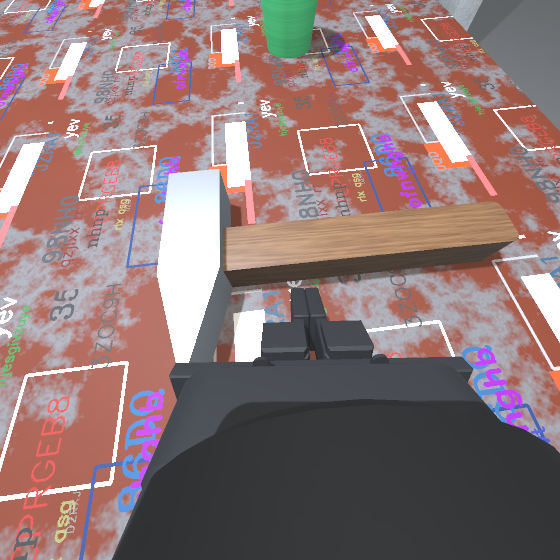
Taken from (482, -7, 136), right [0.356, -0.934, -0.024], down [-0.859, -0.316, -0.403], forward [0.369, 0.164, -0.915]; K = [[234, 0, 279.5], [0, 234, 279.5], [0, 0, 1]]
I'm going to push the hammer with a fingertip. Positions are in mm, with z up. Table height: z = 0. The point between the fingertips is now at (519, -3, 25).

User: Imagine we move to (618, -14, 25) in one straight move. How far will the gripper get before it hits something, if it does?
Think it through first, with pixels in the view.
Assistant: Path of the gripper's tip: (304, 303) to (368, 171)
Height above the table: 25 mm to 25 mm
After 30 mm, a finger hits the hammer at (315, 261).
Answer: About 30 mm
